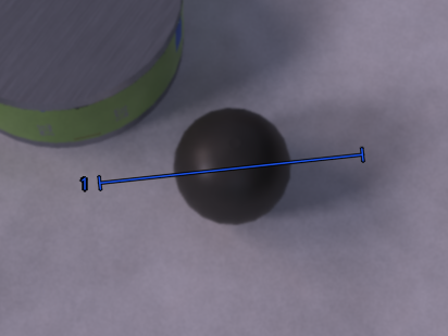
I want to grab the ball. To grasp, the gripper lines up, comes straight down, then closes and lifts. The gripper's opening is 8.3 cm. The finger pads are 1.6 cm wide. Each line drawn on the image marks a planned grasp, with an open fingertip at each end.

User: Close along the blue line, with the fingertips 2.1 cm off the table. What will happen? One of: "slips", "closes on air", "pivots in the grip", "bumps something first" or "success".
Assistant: success
